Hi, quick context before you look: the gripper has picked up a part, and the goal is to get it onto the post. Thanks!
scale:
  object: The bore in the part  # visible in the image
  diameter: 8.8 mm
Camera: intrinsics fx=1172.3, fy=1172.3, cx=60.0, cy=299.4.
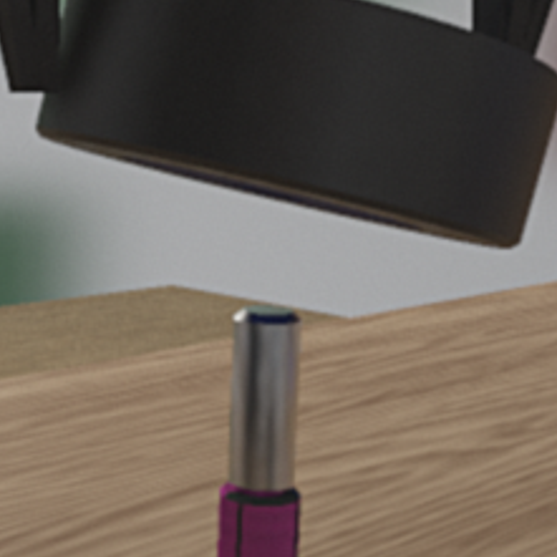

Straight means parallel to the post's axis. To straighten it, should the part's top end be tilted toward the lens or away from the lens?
Toward the lens, 6 degrees.
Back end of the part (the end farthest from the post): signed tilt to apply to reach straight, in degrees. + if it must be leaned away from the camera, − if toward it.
-6°
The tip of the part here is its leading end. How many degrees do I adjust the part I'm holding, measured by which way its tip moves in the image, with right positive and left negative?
12°
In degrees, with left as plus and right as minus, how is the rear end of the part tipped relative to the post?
-12°
